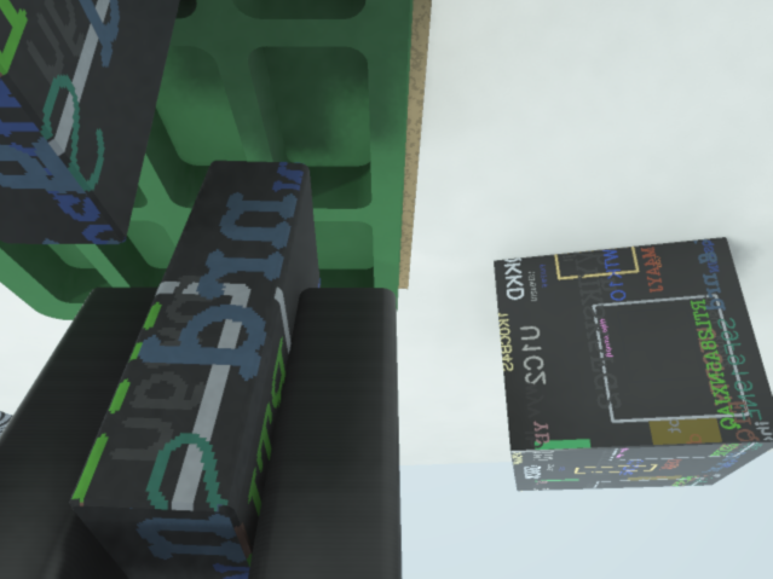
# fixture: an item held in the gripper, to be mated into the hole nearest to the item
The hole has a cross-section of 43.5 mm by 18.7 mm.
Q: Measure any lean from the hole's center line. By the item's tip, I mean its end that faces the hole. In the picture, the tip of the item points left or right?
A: right
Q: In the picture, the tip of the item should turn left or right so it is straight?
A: left
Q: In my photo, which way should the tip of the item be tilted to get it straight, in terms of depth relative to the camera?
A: Toward the camera
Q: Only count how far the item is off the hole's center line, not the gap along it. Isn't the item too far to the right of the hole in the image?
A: No
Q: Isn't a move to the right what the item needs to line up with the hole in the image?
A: Yes
